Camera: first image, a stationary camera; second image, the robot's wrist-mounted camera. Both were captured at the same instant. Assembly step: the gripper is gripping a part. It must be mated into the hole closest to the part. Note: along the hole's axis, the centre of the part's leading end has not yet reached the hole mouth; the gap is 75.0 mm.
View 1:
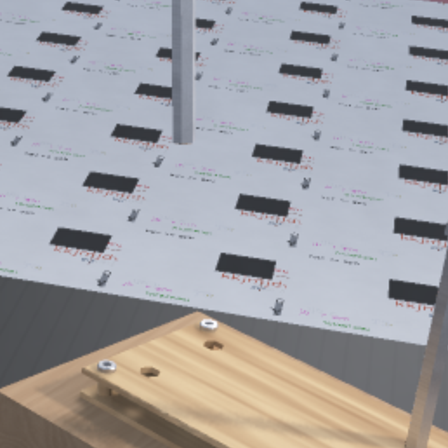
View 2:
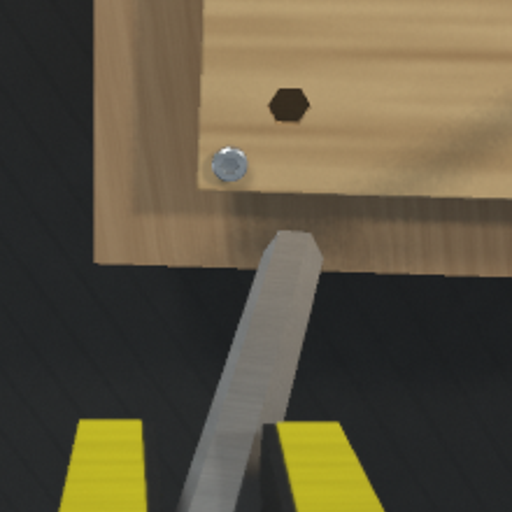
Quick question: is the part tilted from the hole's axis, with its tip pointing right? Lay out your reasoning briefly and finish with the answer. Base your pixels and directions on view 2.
Tip at (293, 253)
50 mm back along its center line: (227, 479)
If it were straight, that would be at (312, 479)
The difference has a component of 84.7 px left
At about 11.55 px/mm, that's 84.7 / 11.55 = 7.3 mm
Its back end leans asin(7.3 / 50) = 8° that way, so its tip points right
Final answer: yes
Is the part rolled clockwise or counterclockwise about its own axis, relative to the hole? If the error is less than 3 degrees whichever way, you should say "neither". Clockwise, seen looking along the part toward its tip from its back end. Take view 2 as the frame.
neither
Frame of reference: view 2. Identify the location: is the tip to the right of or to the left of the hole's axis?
left
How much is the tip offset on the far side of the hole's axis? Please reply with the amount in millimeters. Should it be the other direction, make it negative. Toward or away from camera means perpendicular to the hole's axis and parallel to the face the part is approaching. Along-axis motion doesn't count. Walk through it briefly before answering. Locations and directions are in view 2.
View 2: tip at (293, 253), hole at (289, 107)
View 1: tip at (183, 142), hole at (149, 372)
Let g be the gap along the axis, d the offset away from view 2's camera, and s the offset to the right in view 2
s ≈ -1.2 mm
In view 2 it looks 17.0 mm out along the axis: 0.3 g + 0.95 d + 0.01 s = 17.0
In view 1 it looks 68.9 mm out along the axis: 0.88 g - 0.4 d - 0.24 s = 68.9
Solving: g = 75.3 mm, d = -5.9 mm
Final answer: -5.9
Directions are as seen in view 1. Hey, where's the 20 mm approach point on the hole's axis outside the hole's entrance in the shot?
(156, 315)
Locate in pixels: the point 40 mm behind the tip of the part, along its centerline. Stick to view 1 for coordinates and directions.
(183, 6)
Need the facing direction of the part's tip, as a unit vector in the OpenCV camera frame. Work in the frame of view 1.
[0.05, 0.92, 0.38]
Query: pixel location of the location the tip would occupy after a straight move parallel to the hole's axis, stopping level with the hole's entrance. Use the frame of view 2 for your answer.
(278, 75)
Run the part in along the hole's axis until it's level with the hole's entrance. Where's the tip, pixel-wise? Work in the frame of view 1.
(156, 364)
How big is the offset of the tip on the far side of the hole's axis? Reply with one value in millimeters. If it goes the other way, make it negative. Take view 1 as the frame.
5.4
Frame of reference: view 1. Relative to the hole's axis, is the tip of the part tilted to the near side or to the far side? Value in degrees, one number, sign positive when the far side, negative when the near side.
-5
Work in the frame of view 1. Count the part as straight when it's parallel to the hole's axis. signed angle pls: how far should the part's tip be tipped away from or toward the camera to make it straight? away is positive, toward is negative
+5°
